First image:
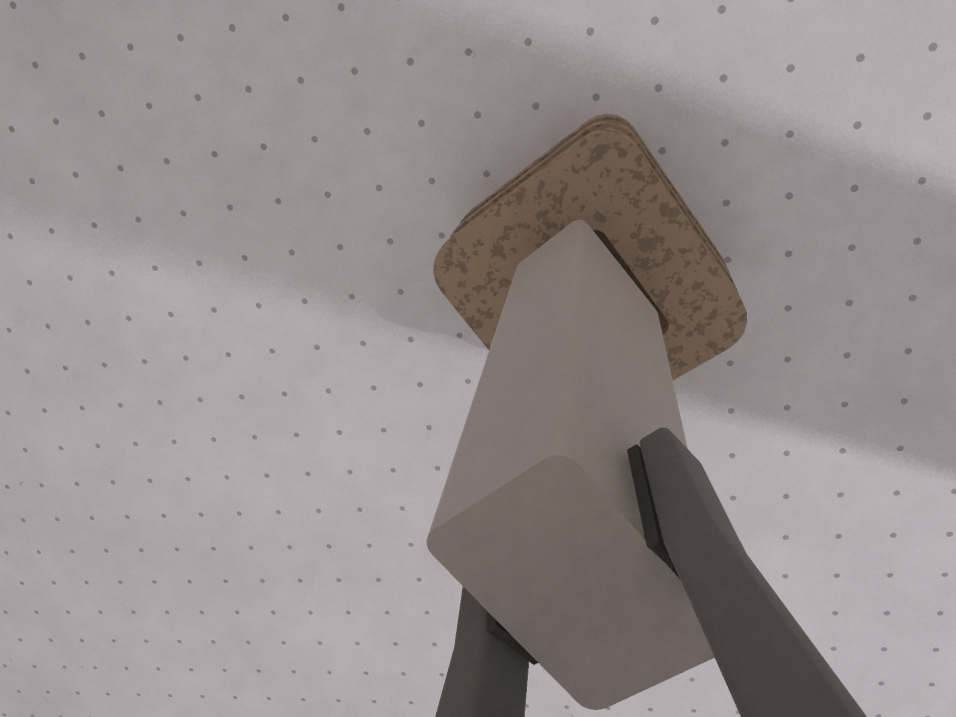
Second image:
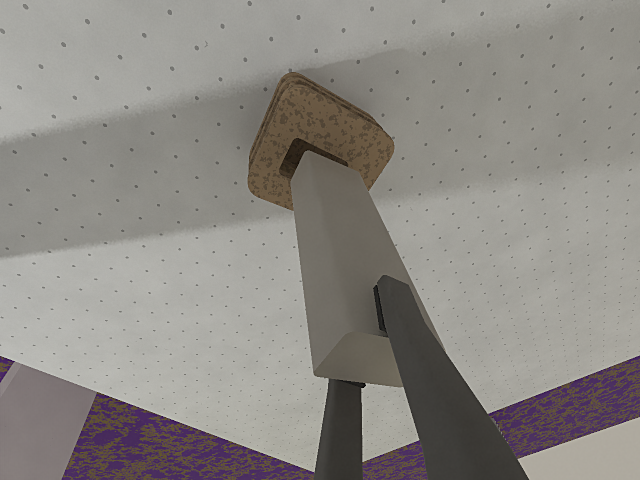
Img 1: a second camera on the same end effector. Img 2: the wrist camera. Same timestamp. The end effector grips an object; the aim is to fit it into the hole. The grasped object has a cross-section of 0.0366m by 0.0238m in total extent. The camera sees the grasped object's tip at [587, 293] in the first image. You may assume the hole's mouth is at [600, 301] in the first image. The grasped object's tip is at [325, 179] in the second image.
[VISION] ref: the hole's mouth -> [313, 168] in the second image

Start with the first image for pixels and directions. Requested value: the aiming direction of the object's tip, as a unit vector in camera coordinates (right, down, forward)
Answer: [0.14, -0.40, 0.90]

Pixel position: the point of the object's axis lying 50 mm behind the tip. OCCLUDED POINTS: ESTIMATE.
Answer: [584, 368]

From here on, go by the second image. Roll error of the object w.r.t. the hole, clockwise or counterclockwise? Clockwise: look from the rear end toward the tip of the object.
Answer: Counterclockwise

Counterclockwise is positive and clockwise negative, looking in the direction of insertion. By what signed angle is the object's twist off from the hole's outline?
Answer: +2.3°

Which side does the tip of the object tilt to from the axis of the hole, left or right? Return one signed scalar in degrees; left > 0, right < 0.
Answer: -1.2

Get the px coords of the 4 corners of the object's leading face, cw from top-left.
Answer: [305, 148], [361, 173], [342, 205], [288, 184]

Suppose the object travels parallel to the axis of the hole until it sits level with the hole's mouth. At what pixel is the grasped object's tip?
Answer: [323, 172]

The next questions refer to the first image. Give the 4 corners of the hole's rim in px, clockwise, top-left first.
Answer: [528, 274], [598, 225], [673, 328], [602, 371]

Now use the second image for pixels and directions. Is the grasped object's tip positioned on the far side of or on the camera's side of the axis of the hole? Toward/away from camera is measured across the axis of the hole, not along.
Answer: Far side

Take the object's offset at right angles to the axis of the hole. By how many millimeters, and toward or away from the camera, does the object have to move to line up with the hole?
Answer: 4.9 mm toward the camera.

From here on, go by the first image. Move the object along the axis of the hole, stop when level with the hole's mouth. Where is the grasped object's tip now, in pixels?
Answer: [588, 283]

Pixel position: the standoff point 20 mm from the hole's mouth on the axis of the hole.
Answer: [599, 327]

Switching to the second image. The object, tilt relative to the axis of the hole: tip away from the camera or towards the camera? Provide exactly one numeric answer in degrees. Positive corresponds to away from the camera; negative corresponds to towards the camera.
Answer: -1.0

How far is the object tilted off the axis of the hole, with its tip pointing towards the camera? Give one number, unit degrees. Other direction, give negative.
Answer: 1.0

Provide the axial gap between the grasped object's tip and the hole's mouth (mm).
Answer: 8.4 mm

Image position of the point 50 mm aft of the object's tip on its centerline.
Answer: [340, 228]
